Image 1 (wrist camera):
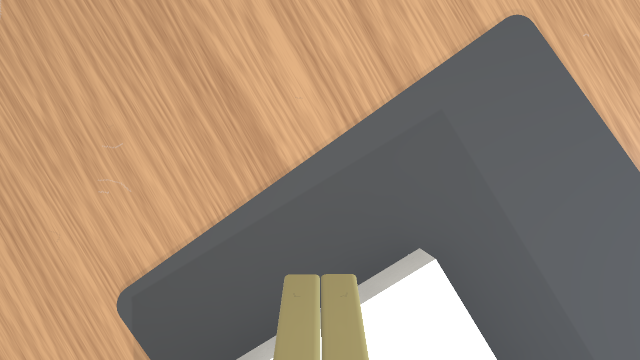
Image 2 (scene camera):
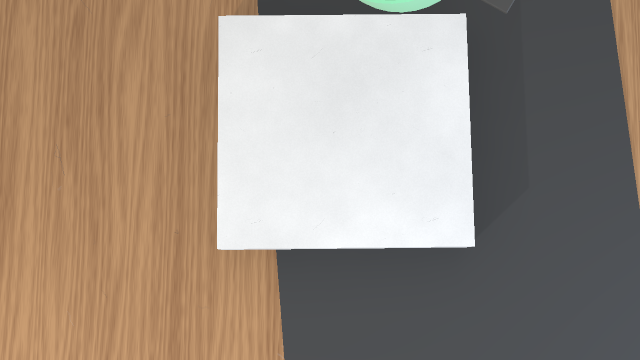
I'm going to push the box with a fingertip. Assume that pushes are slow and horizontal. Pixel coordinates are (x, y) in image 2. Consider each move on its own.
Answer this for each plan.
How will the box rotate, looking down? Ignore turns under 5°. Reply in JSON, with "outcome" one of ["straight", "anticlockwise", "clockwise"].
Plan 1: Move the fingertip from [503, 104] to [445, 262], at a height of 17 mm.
{"outcome": "clockwise"}
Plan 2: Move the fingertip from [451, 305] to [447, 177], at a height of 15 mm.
{"outcome": "anticlockwise"}
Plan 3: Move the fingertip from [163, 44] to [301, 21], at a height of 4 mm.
{"outcome": "clockwise"}
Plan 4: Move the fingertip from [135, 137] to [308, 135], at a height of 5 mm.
{"outcome": "straight"}
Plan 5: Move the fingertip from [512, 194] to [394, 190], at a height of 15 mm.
{"outcome": "clockwise"}
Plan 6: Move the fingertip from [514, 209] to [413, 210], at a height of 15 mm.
{"outcome": "clockwise"}
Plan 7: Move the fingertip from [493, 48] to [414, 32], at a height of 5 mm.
{"outcome": "anticlockwise"}
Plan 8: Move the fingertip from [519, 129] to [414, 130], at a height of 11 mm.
{"outcome": "straight"}
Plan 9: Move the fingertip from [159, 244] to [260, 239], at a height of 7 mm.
{"outcome": "anticlockwise"}
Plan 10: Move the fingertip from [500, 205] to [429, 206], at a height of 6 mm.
{"outcome": "clockwise"}
